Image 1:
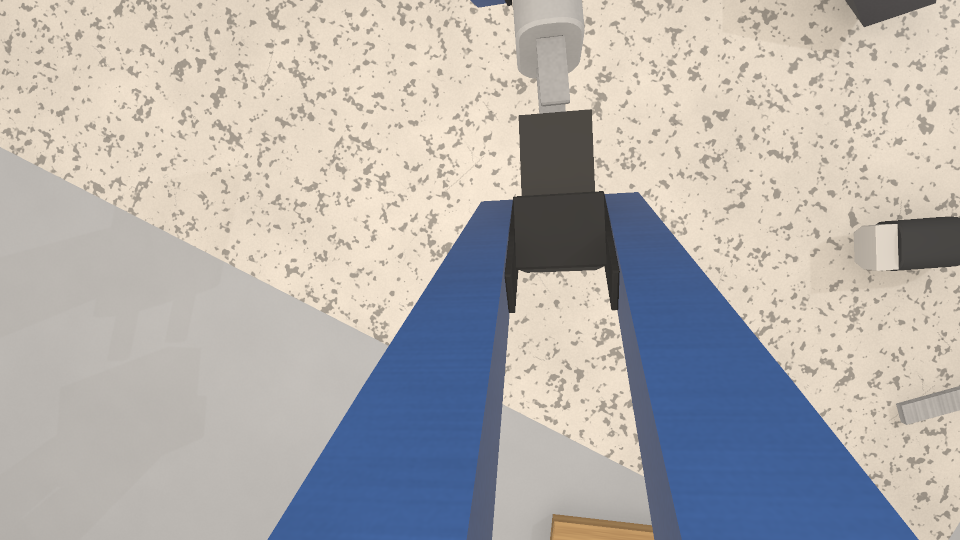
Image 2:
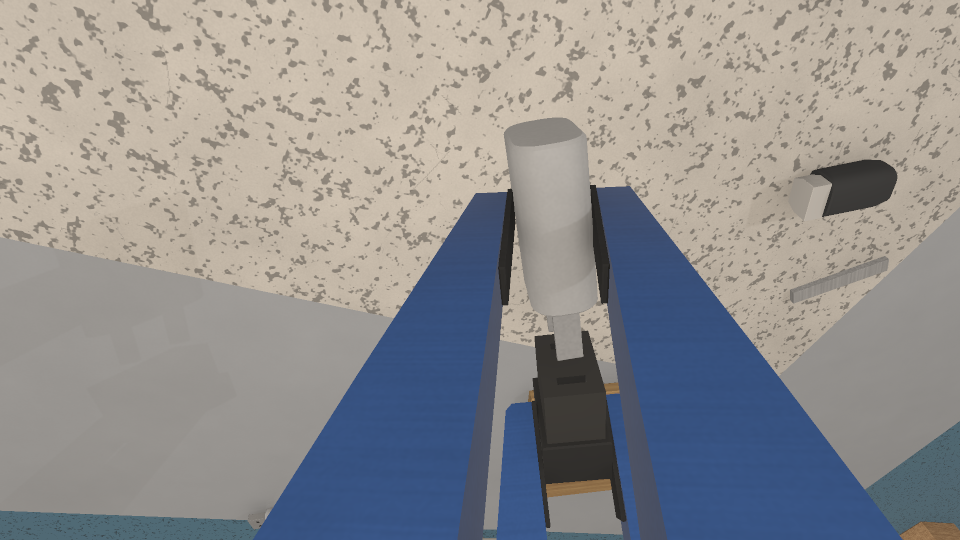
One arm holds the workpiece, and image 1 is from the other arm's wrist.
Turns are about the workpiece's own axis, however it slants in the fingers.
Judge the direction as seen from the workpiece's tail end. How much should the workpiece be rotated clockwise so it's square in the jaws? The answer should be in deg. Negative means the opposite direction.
9
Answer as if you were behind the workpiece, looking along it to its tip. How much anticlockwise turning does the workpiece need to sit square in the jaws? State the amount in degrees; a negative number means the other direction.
-9
